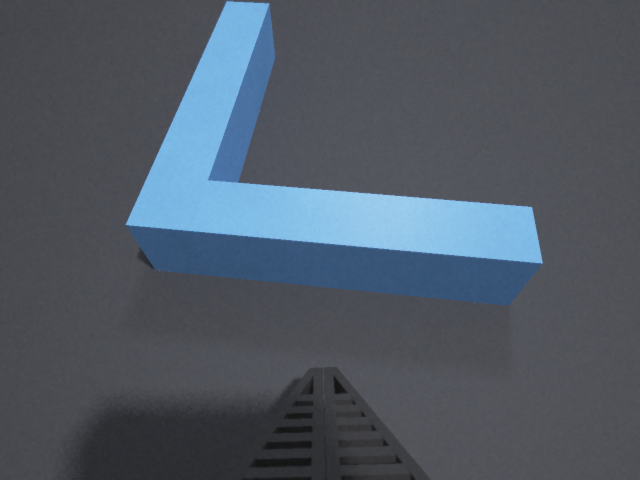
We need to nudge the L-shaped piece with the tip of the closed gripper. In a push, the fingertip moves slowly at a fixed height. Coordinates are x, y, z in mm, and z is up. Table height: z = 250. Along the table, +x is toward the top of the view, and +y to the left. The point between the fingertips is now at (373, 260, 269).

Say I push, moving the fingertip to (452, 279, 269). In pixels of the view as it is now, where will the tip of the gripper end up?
(275, 188)

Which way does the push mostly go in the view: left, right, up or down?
up

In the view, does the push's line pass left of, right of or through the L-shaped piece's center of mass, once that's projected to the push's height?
Through it

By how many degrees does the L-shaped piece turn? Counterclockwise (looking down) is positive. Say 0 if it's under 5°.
0

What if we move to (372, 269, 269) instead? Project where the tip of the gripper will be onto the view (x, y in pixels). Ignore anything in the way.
(292, 394)
